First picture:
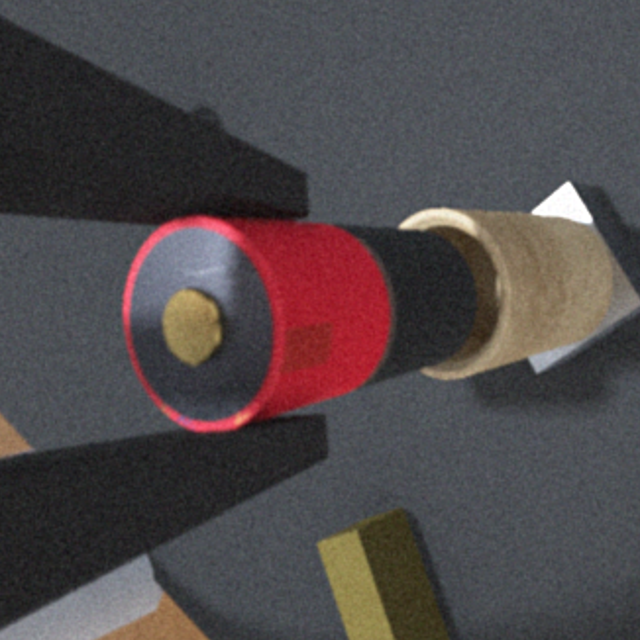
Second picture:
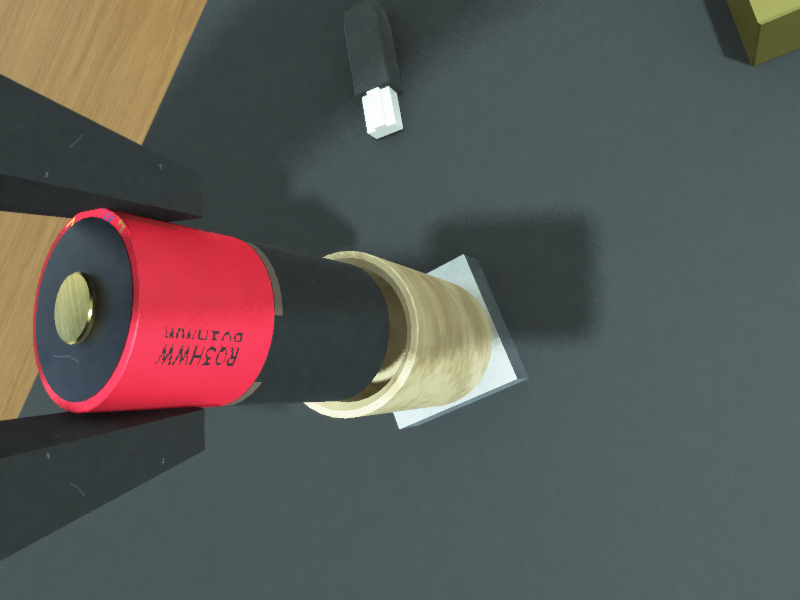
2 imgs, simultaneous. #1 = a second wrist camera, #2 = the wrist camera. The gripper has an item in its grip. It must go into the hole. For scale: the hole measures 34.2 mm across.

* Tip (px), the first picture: (415, 298)
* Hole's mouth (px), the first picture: (438, 295)
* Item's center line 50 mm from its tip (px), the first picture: (253, 318)
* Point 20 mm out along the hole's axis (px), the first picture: (379, 302)
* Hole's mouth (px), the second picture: (342, 333)
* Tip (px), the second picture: (335, 331)
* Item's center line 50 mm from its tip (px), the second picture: (143, 314)
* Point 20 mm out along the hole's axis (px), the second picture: (294, 328)
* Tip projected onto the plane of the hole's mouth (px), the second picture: (348, 332)
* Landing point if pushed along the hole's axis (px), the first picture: (432, 296)
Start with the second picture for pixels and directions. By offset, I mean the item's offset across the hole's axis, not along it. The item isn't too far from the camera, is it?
No, it isn't.
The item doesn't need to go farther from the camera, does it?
Yes, it does.
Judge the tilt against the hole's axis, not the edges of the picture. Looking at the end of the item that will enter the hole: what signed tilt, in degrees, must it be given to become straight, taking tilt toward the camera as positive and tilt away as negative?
-9.5°
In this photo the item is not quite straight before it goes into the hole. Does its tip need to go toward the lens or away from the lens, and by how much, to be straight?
Away from the lens, 9.5°
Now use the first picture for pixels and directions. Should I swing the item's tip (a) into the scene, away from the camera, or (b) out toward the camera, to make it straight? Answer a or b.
b
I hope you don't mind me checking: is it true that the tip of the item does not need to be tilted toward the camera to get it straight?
No
